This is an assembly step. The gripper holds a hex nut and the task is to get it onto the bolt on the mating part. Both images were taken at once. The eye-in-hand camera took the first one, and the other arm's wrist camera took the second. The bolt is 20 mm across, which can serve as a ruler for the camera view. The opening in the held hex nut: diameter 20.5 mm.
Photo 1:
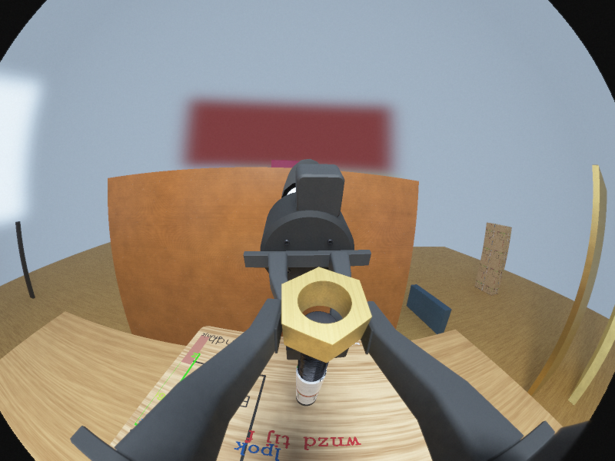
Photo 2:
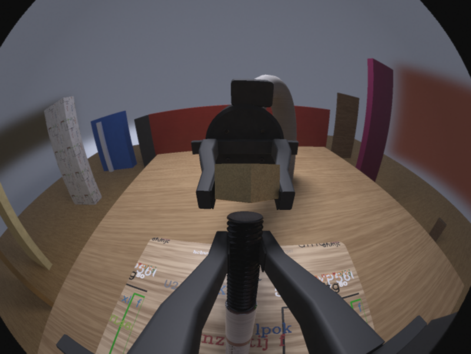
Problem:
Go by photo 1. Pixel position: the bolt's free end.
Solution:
(319, 326)
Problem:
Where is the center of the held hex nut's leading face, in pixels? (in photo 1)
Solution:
(321, 324)
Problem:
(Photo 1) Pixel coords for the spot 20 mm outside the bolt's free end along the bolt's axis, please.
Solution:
(323, 301)
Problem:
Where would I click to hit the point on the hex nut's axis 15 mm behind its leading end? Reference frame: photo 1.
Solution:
(324, 303)
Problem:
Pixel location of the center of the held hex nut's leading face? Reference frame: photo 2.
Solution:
(245, 195)
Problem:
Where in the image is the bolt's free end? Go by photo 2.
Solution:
(245, 215)
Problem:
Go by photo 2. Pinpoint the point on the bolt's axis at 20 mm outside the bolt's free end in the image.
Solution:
(245, 177)
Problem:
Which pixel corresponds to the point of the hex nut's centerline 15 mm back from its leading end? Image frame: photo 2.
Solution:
(245, 168)
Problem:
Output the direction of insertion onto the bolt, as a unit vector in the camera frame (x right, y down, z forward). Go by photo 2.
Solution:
[0.00, 1.00, 0.09]
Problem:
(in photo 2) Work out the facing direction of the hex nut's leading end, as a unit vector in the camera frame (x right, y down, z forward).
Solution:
[0.00, 1.00, 0.09]
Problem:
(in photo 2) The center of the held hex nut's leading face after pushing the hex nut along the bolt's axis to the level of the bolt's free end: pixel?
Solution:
(245, 213)
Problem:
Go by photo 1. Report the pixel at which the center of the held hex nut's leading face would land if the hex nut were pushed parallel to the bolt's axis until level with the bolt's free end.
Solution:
(319, 334)
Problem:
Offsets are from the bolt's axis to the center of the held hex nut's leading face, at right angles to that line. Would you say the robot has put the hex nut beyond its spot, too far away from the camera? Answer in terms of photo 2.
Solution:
Yes
